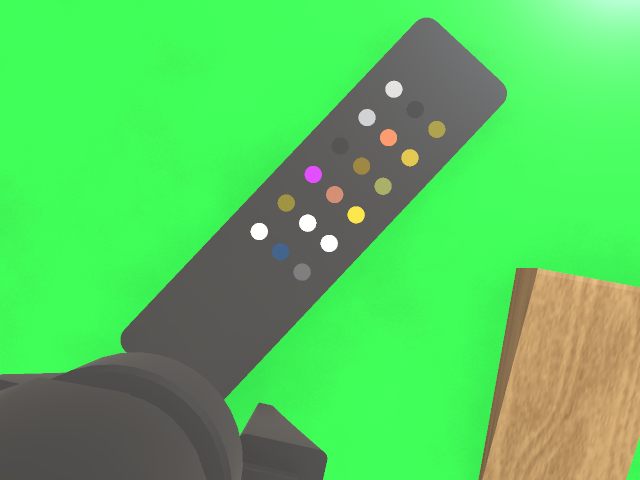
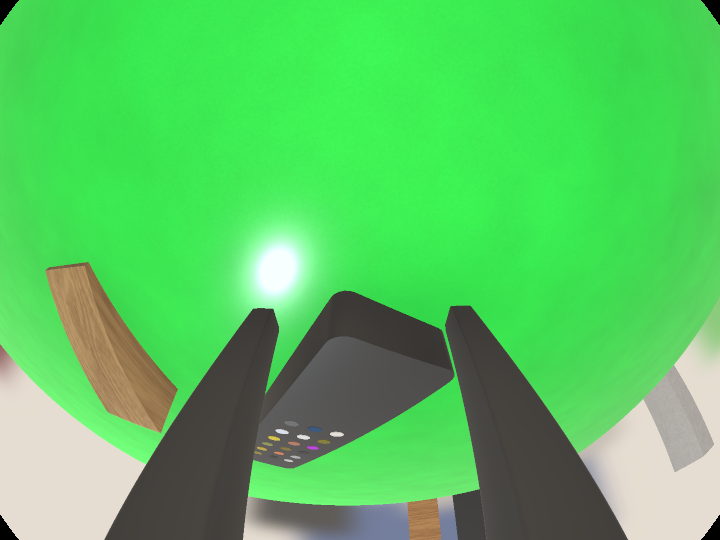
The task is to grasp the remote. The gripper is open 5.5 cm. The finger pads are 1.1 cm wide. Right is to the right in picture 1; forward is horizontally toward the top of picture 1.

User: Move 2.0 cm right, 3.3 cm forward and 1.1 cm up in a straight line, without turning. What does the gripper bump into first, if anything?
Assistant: The remote
